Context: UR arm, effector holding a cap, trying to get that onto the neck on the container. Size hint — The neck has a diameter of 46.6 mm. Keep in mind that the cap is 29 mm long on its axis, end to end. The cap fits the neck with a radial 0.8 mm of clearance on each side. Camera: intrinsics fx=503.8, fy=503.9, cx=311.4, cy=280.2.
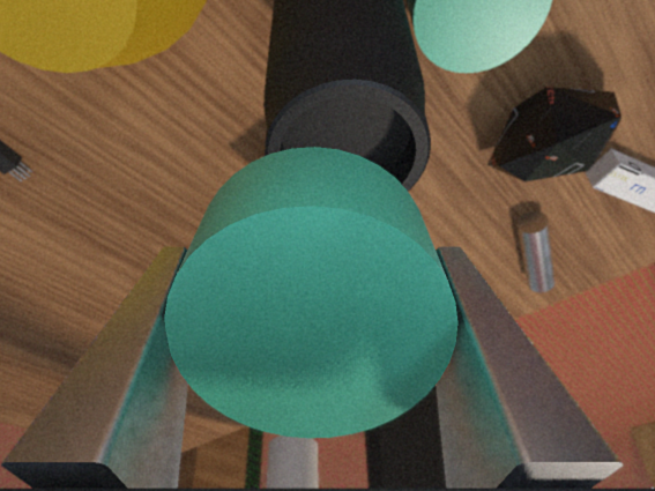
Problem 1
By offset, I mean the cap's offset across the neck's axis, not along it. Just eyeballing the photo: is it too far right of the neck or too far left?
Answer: It's too far left.
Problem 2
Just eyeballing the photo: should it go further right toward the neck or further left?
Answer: It should go further right.
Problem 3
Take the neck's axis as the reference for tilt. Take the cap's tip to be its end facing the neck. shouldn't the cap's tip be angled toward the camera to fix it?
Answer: yes
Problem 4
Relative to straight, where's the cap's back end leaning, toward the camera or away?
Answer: It's leaning toward the camera.
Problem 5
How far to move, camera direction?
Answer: 5.0 mm away from the camera.
